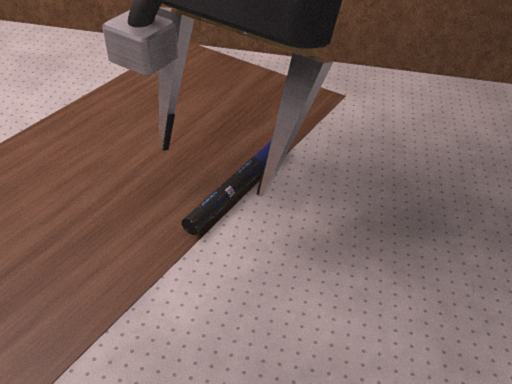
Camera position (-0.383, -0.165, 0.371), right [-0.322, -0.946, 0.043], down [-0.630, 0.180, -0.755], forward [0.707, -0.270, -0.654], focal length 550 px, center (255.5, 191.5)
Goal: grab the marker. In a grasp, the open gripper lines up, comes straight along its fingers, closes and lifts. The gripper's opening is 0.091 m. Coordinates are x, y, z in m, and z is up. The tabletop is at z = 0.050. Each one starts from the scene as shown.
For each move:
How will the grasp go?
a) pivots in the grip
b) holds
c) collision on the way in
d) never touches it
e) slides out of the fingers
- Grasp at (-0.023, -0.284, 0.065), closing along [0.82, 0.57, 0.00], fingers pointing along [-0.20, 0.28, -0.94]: e
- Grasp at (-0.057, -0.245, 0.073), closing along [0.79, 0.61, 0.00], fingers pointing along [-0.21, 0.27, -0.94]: d
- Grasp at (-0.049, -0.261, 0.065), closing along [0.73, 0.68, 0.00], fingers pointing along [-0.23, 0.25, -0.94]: e
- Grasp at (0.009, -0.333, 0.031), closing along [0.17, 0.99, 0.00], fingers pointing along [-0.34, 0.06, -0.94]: c
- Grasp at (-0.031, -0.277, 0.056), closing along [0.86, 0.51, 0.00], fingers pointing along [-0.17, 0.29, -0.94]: b
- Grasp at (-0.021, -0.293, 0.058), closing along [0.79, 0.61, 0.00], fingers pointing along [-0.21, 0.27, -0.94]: b
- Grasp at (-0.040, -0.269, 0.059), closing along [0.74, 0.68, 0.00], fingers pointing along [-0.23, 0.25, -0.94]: b
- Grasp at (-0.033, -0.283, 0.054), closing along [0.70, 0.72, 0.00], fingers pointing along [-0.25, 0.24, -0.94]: b
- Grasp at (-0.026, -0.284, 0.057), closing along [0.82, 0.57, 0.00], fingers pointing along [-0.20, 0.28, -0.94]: b
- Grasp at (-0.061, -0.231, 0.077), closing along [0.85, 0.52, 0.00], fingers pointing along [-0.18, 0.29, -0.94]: d
